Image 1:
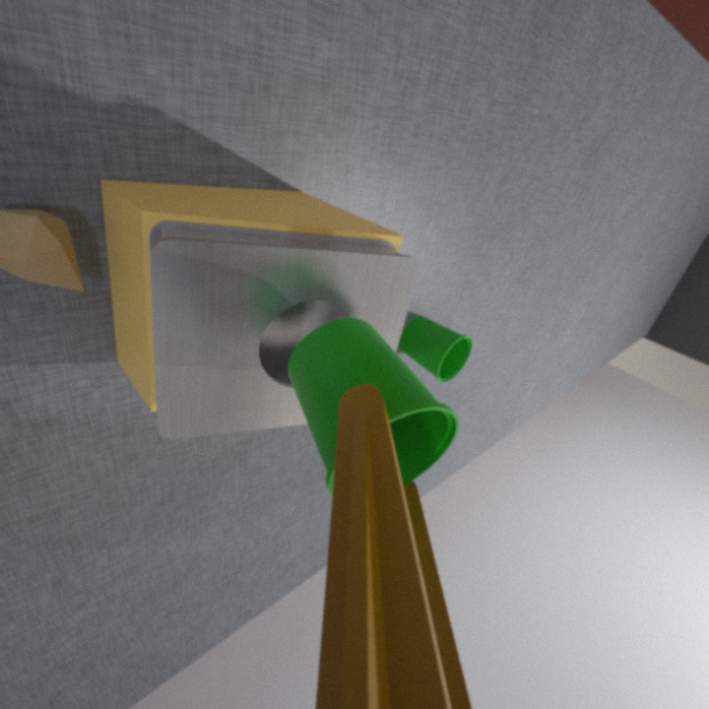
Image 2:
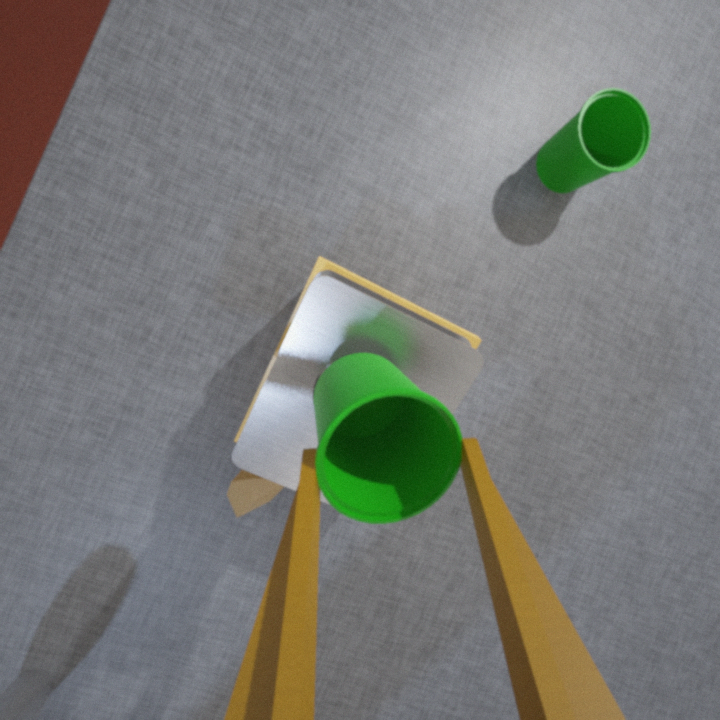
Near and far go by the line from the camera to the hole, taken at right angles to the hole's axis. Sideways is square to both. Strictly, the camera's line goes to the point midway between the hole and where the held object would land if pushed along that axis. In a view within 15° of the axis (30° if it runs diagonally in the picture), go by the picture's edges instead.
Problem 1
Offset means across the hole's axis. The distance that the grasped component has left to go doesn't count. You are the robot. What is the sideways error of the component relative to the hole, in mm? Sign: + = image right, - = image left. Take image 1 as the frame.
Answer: +6 mm
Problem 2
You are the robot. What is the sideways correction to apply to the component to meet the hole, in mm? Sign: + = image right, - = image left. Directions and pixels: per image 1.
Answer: -6 mm
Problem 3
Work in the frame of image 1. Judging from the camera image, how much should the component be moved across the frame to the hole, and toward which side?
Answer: 6 mm toward the left
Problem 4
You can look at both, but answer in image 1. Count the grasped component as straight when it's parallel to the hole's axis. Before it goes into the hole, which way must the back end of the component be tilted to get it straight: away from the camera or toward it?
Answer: The back end must be tilted 10° toward the camera.
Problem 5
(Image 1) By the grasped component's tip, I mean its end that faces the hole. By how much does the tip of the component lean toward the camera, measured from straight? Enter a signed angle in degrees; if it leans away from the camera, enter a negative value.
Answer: 10°
